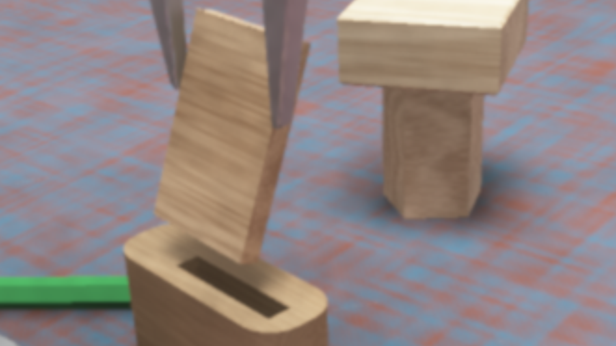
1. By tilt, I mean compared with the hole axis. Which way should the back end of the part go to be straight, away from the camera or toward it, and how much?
Toward the camera, 11 degrees.

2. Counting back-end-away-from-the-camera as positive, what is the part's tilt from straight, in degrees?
11 degrees

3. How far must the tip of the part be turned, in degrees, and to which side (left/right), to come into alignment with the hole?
17 degrees, right

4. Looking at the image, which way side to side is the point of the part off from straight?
Left

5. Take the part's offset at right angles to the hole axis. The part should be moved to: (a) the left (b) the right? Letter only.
b

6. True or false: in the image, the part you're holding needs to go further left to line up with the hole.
False

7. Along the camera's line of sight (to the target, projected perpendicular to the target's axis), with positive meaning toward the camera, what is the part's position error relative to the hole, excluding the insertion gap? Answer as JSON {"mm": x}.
{"mm": -7.9}

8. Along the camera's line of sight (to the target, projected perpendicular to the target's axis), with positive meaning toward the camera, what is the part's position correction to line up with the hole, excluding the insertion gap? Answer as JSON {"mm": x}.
{"mm": 7.9}

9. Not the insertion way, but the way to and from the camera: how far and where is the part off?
7.9 mm too far from the camera
